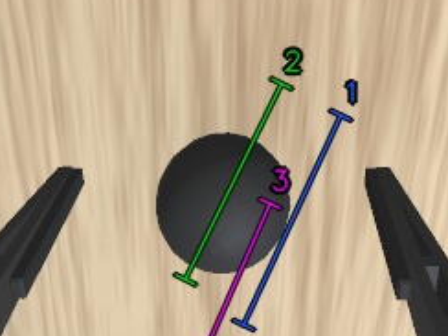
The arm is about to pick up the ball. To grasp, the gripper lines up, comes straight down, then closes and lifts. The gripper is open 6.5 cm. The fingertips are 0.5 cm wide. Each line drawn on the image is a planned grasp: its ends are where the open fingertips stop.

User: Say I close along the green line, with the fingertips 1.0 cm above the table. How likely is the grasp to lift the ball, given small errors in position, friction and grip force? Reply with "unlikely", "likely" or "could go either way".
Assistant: likely
